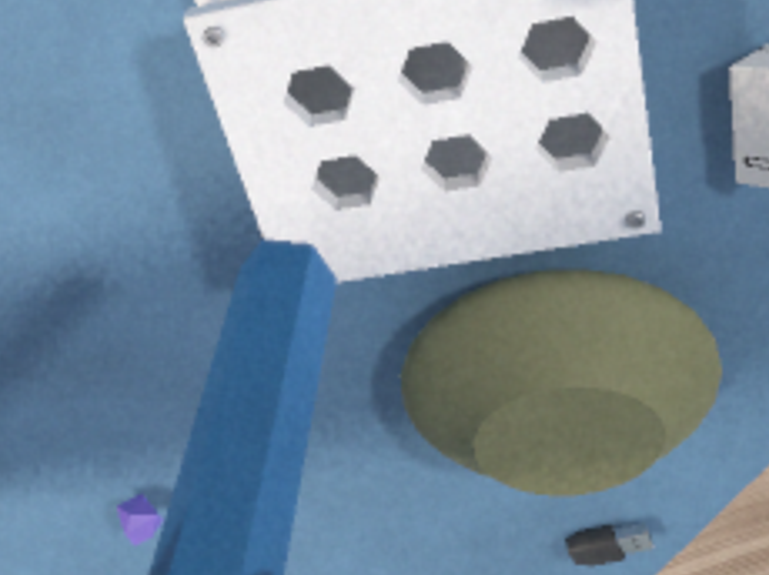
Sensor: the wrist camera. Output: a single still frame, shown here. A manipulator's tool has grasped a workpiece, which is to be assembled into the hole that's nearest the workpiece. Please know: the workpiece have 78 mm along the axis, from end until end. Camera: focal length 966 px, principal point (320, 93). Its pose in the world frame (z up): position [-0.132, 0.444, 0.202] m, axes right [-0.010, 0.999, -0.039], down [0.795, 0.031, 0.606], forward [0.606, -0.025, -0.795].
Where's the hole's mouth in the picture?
(319, 96)
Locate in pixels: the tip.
(289, 269)
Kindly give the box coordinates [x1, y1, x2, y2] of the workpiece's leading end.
[249, 239, 329, 297]
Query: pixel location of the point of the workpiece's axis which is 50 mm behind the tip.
(222, 547)
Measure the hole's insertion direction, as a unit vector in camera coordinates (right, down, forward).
[0.07, -0.50, 0.86]
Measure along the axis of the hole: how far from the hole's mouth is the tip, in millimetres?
61.9 mm
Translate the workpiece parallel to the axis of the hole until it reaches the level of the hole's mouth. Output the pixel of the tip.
(317, 88)
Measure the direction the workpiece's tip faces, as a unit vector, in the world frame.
[0.06, 0.10, -0.99]
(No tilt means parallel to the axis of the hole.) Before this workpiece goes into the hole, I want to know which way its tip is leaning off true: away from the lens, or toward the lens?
Toward the lens
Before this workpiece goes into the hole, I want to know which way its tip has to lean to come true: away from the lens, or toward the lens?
Away from the lens
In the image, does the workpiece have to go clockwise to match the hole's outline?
No.
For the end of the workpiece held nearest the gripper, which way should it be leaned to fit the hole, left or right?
right
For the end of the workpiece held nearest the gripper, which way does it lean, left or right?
left
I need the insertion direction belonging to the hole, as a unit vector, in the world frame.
[0.13, 0.04, -0.99]
